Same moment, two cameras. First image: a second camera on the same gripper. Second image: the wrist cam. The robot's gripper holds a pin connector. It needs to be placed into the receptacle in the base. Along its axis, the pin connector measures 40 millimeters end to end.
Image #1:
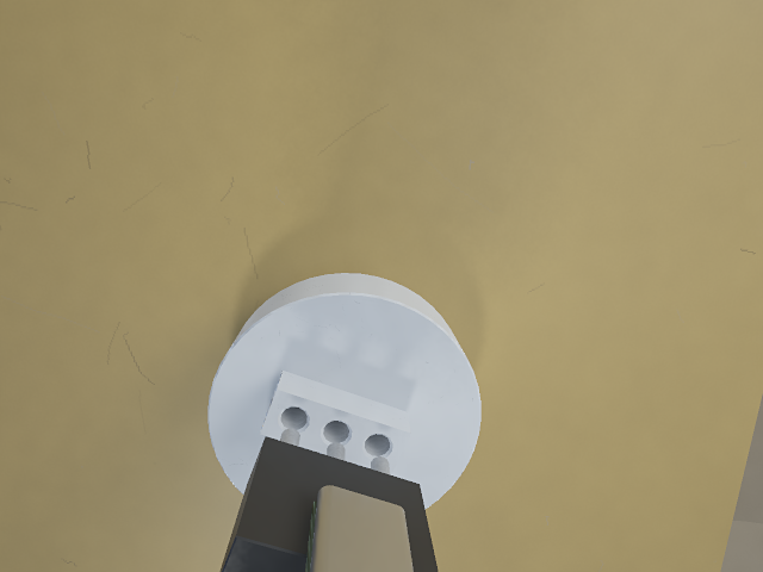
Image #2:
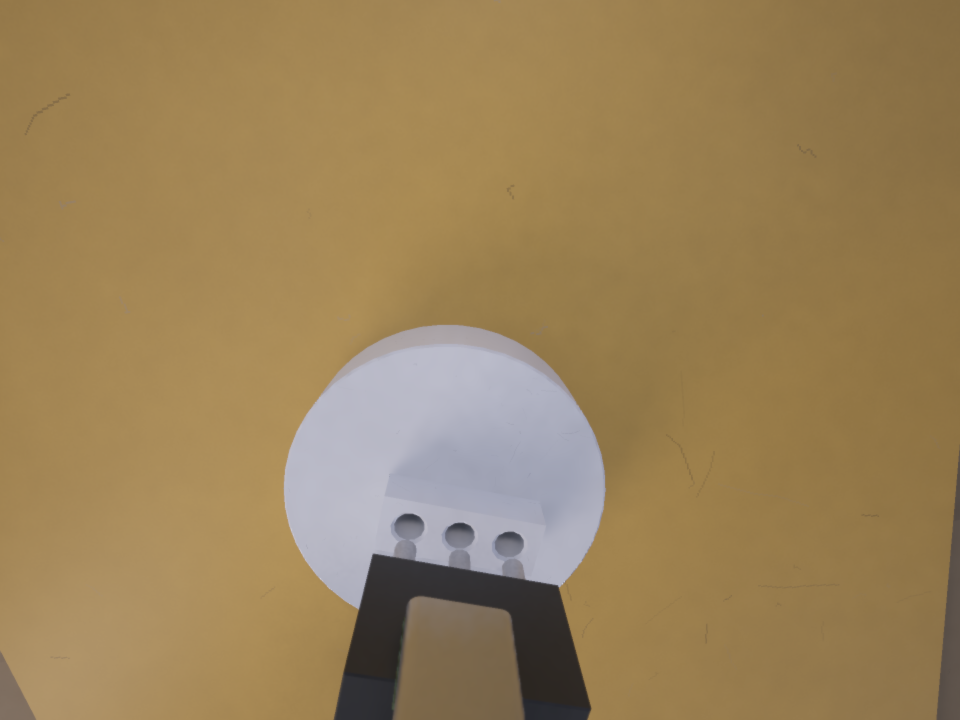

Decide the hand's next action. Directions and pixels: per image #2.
It's lined up and straight, so guide it straight in.
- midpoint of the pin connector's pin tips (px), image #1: [335, 450]
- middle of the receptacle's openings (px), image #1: [336, 433]
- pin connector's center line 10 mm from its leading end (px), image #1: [334, 477]
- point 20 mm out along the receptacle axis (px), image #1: [333, 485]
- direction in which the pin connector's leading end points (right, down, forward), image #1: [-0.05, -0.27, 0.96]
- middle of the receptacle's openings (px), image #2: [459, 537]
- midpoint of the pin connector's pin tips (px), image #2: [459, 558]
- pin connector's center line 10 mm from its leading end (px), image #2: [459, 589]
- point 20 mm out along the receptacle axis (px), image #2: [460, 597]
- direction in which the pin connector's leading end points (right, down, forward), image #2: [-0.04, -0.27, 0.96]
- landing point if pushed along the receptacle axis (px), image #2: [459, 538]
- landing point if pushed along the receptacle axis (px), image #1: [336, 433]
